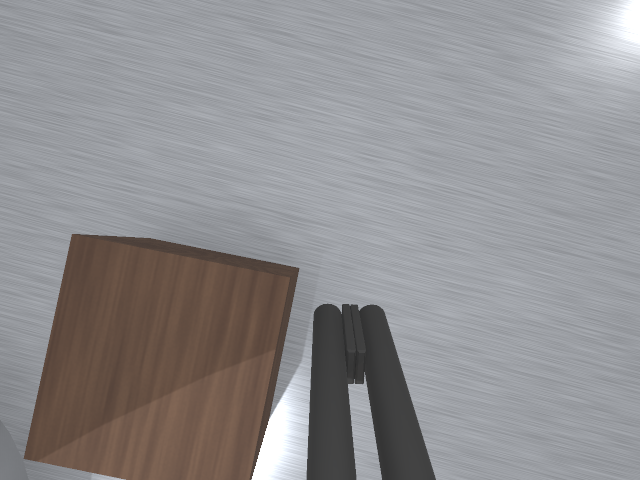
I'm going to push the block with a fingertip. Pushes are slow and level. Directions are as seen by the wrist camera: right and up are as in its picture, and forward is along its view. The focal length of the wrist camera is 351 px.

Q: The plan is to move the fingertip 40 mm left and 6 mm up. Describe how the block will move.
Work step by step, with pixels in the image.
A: The push goes from (349, 318) to (225, 300).
In the image, it goes mostly left.
The center of mass is at (188, 344). Projected to the push's height, it's at (176, 353).
The push's line passes above the center of mass.
Pushing left, above the center of mass, turns it counterclockwise.
Answer: It slides, and turns counterclockwise by about 25° (seen from above).
